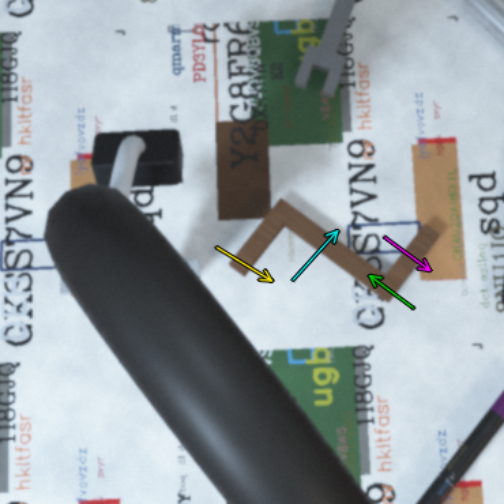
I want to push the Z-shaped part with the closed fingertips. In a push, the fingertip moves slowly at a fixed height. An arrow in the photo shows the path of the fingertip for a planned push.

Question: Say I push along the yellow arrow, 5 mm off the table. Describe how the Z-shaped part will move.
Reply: It slides, and turns counterclockwise by about 15° (seen from above).
